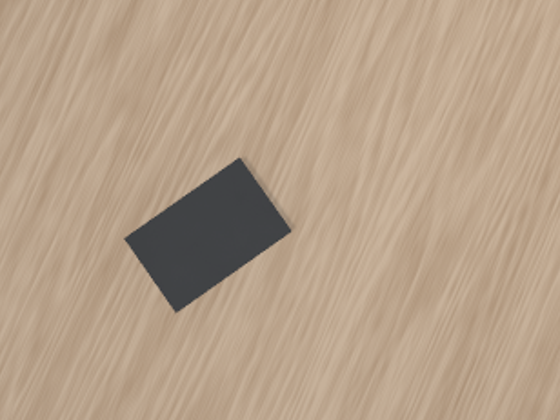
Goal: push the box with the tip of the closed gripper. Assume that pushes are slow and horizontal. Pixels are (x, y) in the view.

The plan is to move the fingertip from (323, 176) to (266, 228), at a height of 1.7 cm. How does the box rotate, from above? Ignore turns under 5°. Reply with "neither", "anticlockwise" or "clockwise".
clockwise
